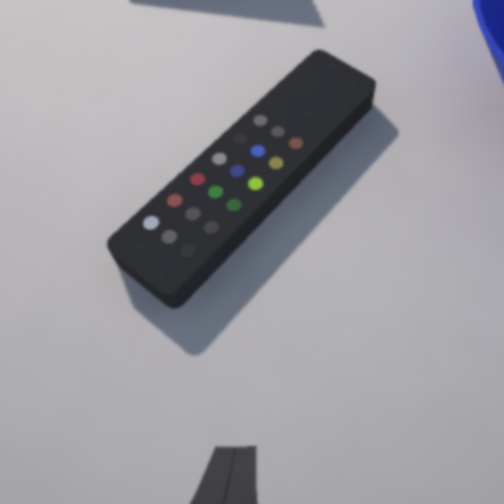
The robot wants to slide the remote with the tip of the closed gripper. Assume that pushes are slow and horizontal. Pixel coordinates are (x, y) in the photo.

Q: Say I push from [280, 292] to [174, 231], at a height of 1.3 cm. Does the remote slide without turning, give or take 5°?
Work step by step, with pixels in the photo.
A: In the photo, it goes mostly left.
The center of mass is at [253, 166]. Projected to the push's height, it's at [253, 160].
The push's line passes below the center of mass.
Pushing left, below the center of mass, turns it clockwise.
Answer: No.
